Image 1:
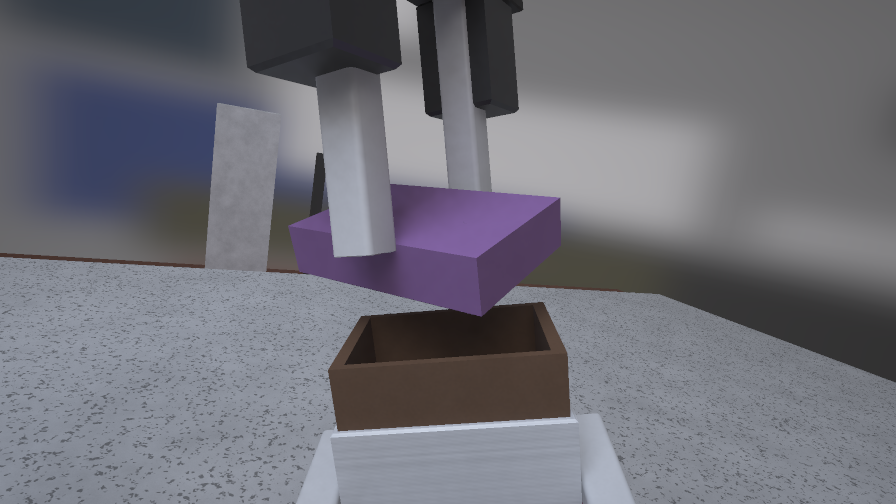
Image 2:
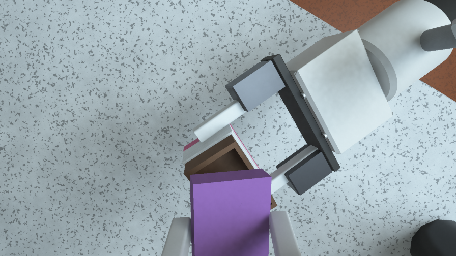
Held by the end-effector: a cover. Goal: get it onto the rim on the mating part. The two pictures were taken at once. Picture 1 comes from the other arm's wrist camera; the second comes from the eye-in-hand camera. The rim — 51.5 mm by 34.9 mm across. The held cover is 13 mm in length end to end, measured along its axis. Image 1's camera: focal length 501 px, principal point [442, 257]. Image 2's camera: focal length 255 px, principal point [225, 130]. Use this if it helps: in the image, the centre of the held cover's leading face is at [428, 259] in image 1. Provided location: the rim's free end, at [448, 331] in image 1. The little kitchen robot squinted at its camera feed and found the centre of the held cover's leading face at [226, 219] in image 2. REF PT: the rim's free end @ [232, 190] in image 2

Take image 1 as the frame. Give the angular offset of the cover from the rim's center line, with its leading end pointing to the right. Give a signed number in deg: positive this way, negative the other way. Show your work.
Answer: Leading end at [428, 259]
10 mm back along its center line: [423, 223]
If it were straight, that would be at [424, 221]
The difference has a component of 0.8 px to the left
At about 3.97 px/mm, that's 0.8 / 3.97 = 0.2 mm
Its tail end leans asin(0.2 / 10) = 1° that way, so its leading end points to the right
=> 1
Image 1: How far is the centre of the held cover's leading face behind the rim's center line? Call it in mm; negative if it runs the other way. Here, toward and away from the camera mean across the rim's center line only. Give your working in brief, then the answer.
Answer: Image 1: leading end at [428, 259], rim at [448, 331]
Image 2: leading end at [226, 219], rim at [232, 190]
Let g be the gap along the axis, d the offset away from image 1's camera, and s the offset to the right in image 1
s ≈ -3.1 mm
In image 1 it looks 18.8 mm out along the axis: 0.93 g + 0.36 d = 18.8
In image 2 it looks -7.1 mm across the axis (right is positive): -0.91 d - 0.41 s = -7.1
Solving: g = 16.7 mm, d = 9.2 mm
=> 9.2
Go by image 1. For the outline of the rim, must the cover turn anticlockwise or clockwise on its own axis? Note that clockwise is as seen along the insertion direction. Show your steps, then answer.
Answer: Across its leading end, its midline runs from [352, 245] to [526, 277]
Matched to the rim, that would run from [323, 269] to [537, 249]
So it's rolled about 34° clockwise
=> Anticlockwise
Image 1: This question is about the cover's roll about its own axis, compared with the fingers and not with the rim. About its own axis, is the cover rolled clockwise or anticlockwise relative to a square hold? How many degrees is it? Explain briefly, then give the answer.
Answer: Across its leading end, its midline runs from [352, 245] to [526, 277]
Square in the fingers, that would run from [345, 249] to [531, 272]
So it's rolled about 6° clockwise
=> Clockwise, 6°
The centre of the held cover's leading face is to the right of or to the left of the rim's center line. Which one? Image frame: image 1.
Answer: Left
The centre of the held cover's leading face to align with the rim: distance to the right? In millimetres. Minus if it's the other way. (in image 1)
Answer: 3.1
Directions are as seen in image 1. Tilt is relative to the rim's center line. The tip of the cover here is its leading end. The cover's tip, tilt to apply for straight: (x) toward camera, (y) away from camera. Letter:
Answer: x
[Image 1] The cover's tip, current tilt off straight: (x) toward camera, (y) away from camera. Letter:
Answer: y
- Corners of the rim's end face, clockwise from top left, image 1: [361, 316], [543, 301], [567, 353], [327, 370]
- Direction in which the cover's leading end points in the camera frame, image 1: [0.11, 0.91, 0.39]
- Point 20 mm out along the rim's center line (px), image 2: [237, 209]
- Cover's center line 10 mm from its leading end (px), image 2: [231, 229]
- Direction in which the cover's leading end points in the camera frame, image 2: [-0.26, -0.19, 0.95]
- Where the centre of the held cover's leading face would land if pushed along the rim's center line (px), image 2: [223, 202]
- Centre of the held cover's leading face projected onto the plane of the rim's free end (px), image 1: [435, 320]
